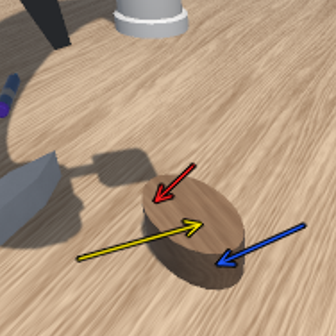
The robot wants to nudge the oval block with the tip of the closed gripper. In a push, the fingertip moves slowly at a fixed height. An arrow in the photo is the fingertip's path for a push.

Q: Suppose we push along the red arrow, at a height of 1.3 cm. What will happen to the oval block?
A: It slides, and turns counterclockwise by about 25° (seen from above).
